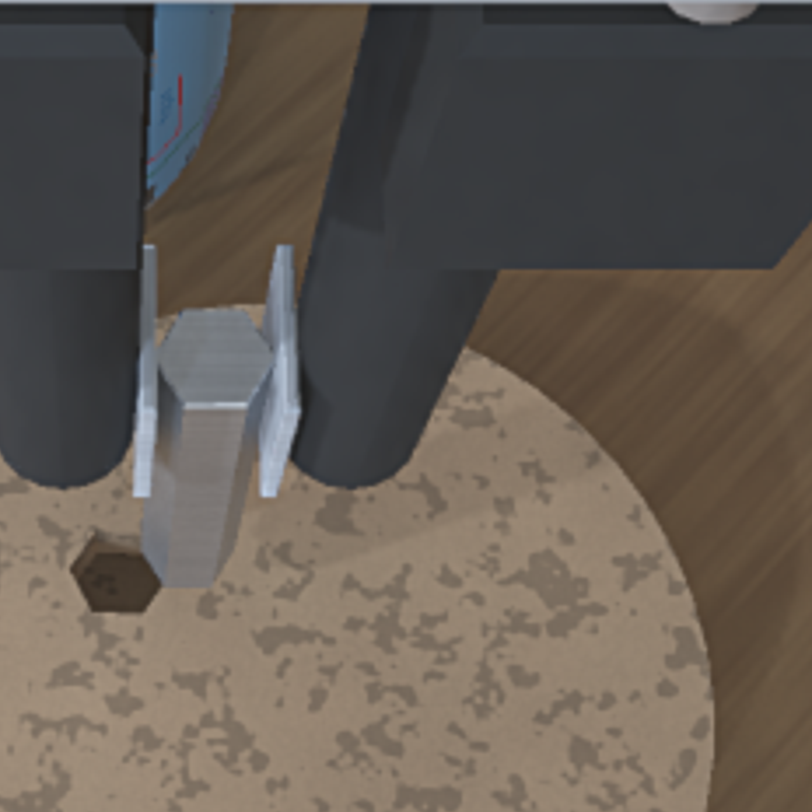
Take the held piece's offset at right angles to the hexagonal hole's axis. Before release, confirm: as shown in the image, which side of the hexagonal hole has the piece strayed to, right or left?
Right
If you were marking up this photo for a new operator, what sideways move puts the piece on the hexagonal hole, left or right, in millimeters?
Left, 7.6 mm
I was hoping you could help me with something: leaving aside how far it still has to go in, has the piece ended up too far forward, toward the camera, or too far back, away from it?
back
